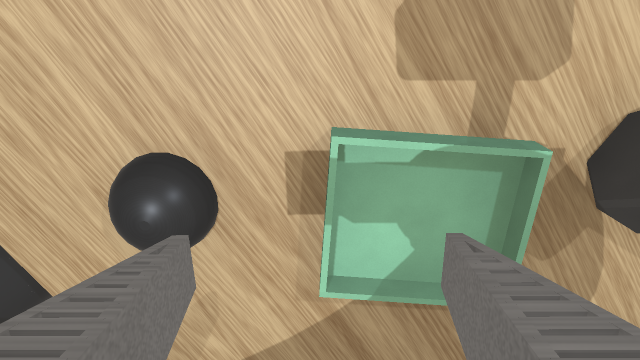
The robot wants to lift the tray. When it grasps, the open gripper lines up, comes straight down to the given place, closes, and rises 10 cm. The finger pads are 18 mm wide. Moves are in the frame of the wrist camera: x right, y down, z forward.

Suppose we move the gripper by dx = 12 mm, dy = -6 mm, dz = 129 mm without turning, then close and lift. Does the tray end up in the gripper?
Yes

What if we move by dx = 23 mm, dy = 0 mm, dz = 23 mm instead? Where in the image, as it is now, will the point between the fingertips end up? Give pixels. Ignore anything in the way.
[383, 247]
